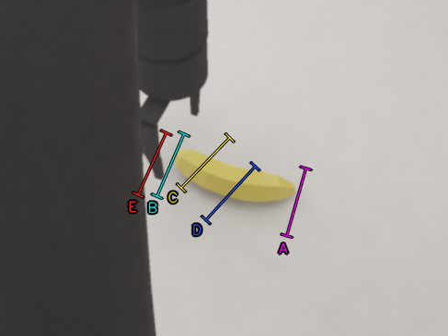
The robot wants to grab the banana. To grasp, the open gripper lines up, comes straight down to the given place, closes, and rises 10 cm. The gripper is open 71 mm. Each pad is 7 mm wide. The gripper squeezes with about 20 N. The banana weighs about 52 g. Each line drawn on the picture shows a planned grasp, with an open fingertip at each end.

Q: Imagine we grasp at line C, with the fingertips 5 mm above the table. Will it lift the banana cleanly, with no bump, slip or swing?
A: Yes.
